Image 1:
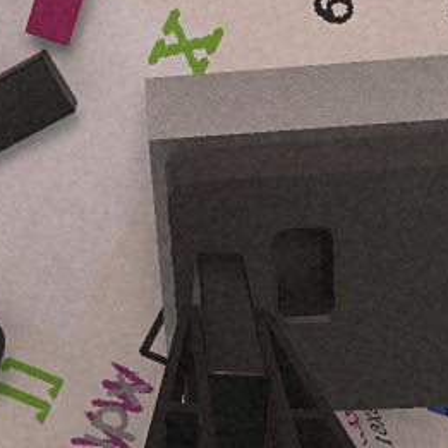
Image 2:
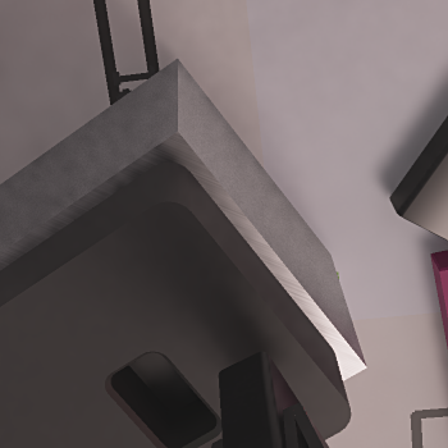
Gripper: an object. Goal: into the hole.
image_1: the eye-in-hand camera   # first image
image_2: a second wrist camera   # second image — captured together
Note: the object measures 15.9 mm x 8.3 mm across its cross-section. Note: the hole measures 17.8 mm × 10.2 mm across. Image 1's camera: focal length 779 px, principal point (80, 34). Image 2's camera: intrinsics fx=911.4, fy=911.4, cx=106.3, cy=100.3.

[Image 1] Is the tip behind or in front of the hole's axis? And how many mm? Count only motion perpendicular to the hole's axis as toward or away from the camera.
In front, 6.4 mm
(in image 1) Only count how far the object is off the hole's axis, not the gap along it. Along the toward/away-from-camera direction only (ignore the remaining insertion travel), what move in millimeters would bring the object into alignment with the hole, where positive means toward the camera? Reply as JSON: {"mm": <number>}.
{"mm": -6.4}
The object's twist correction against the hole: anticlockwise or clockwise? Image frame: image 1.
The twist correction is anticlockwise.
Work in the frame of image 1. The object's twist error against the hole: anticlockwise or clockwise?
The twist error is clockwise.
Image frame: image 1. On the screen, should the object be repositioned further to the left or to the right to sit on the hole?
It should be repositioned further to the right.
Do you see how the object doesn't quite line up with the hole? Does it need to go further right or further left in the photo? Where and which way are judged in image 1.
It needs to go further right.
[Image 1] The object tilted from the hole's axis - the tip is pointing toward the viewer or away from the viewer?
Toward
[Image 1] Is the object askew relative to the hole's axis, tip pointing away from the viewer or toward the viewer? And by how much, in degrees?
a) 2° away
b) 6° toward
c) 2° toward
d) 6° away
c
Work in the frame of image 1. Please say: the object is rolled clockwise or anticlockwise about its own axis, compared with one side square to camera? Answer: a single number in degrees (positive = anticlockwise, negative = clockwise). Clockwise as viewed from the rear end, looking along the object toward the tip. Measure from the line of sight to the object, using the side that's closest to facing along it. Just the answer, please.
-10
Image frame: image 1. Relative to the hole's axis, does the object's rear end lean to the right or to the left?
Left
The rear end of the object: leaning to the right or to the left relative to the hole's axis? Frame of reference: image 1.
Left
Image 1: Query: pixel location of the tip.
(217, 291)
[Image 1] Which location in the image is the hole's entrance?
(306, 276)
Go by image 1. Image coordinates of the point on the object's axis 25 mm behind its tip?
(232, 399)
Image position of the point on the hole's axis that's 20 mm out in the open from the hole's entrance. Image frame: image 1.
(334, 346)
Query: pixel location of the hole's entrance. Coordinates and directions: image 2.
(163, 405)
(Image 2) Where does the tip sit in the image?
(266, 401)
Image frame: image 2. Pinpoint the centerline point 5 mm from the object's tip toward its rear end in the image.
(269, 422)
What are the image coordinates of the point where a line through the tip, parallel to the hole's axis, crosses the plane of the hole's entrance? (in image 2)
(262, 367)
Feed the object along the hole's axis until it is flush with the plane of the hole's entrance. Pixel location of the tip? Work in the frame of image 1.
(212, 266)
